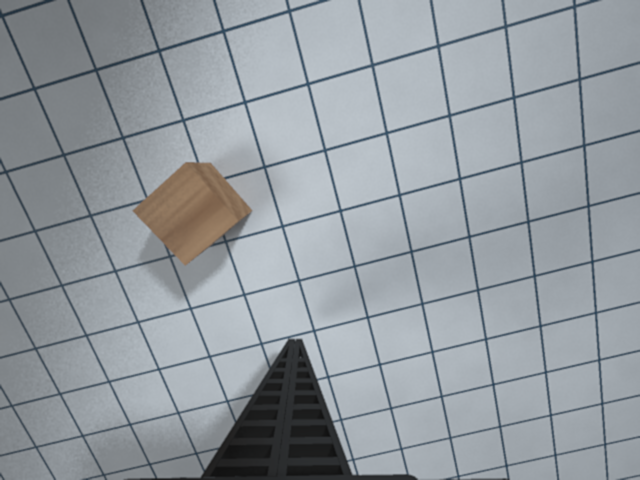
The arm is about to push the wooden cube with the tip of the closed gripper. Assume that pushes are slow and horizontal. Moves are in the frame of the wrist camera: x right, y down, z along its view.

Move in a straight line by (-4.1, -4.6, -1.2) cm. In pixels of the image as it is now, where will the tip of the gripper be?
(187, 233)

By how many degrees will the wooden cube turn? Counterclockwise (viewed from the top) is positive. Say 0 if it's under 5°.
-31

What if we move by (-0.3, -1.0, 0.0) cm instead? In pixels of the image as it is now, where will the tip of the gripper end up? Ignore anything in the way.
(289, 319)

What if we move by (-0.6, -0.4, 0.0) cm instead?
(281, 333)
